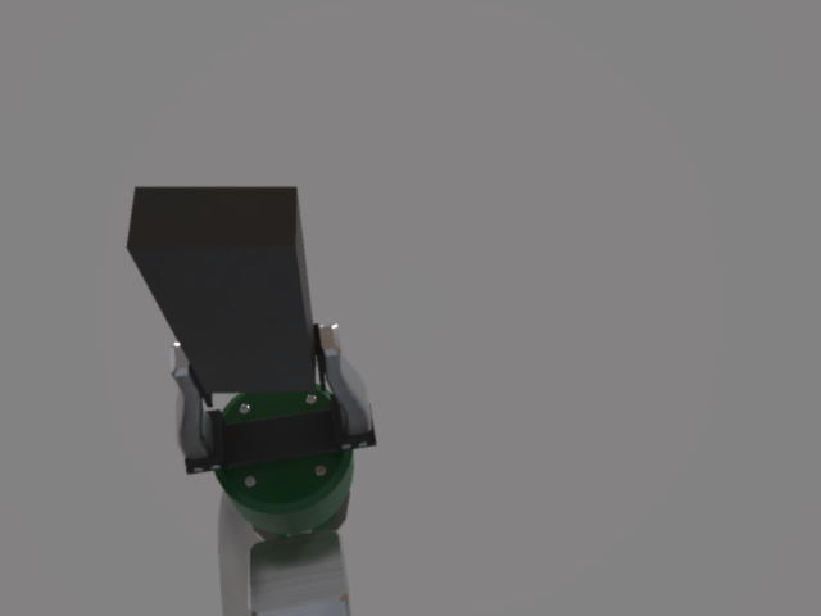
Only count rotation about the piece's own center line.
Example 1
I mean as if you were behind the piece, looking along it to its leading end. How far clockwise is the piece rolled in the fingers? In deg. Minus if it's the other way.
-7
